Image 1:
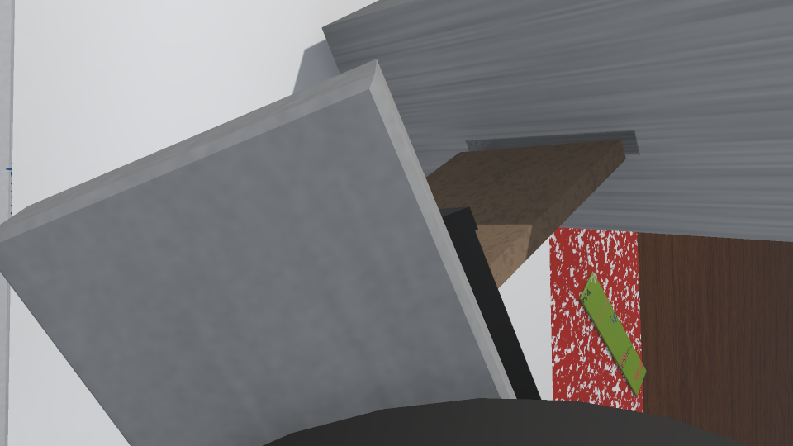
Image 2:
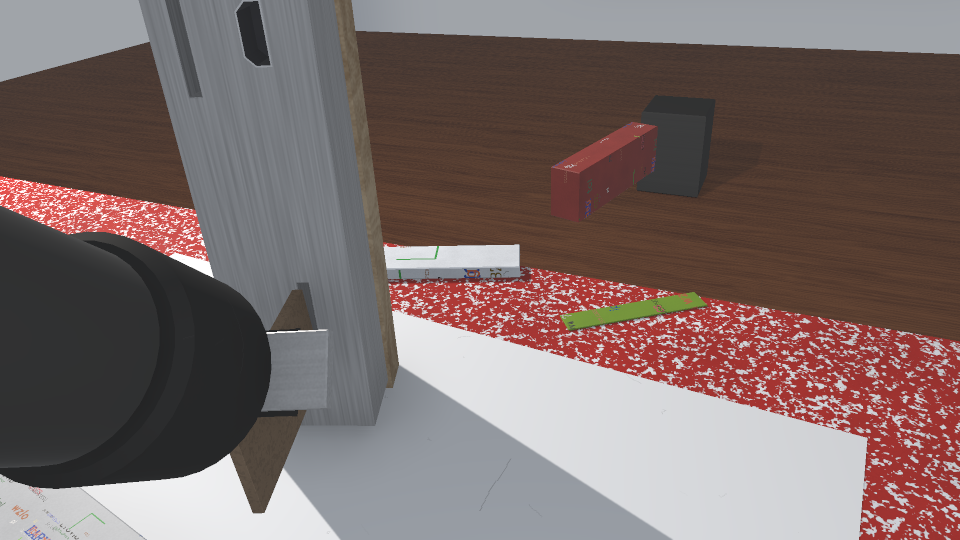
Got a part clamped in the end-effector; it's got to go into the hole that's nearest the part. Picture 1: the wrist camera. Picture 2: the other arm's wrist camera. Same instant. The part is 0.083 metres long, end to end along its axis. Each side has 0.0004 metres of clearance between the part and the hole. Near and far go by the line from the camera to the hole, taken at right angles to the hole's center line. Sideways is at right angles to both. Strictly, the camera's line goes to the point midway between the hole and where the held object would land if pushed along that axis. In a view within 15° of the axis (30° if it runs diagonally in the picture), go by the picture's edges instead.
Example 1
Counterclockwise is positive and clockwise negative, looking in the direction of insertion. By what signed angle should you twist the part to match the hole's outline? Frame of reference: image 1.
-3°
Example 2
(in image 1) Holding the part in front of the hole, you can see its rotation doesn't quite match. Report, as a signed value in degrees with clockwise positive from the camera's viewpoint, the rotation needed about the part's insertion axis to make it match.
+3 degrees
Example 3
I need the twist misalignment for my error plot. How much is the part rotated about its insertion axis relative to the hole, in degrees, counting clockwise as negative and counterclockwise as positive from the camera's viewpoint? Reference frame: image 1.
3°
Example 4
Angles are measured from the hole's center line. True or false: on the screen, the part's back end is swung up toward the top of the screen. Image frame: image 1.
True
